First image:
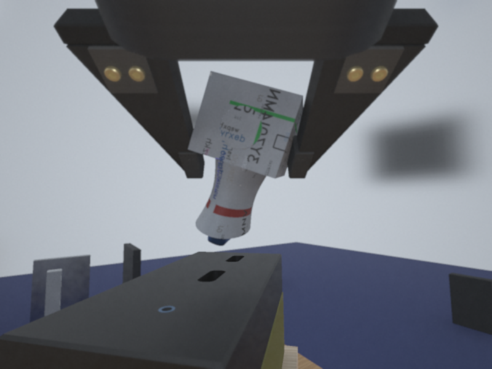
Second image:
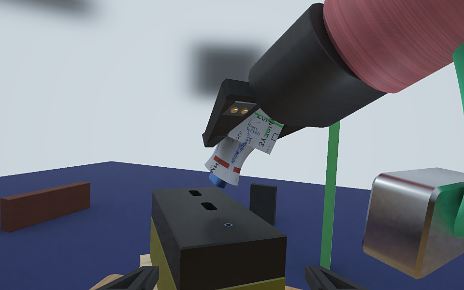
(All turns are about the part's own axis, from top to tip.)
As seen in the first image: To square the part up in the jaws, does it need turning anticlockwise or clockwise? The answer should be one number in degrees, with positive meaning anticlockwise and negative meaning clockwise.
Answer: +13

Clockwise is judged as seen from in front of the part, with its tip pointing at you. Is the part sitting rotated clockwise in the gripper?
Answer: No

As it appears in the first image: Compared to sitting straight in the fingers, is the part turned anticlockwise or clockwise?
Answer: Clockwise

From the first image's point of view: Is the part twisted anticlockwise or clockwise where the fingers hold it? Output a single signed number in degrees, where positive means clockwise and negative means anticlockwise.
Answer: +13
